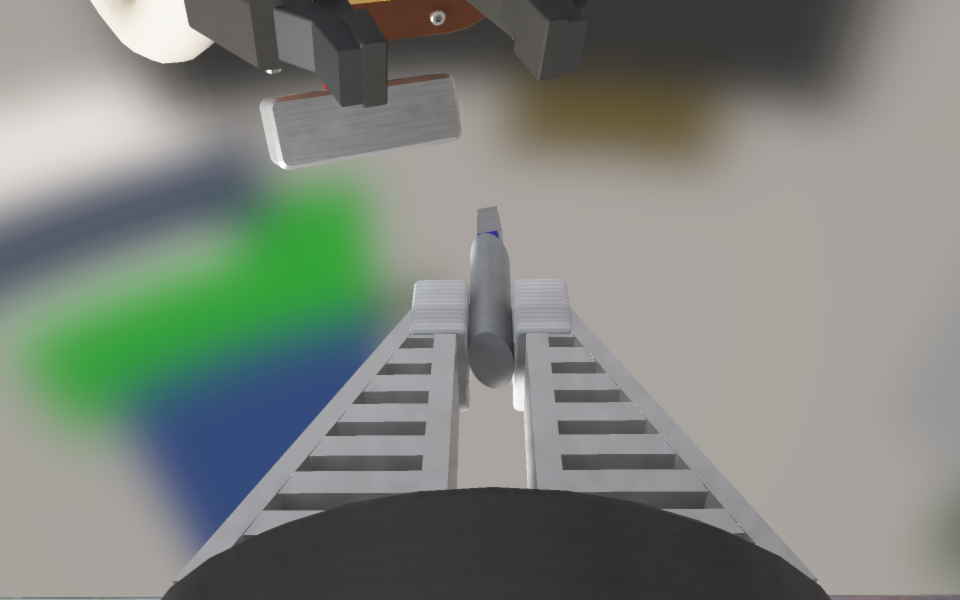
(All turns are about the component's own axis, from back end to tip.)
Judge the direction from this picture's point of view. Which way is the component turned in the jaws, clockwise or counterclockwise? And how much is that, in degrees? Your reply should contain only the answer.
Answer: counterclockwise, 11°

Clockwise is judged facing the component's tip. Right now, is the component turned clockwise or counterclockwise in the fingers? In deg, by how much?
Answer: clockwise, 11°

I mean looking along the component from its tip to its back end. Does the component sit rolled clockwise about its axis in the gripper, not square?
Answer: yes
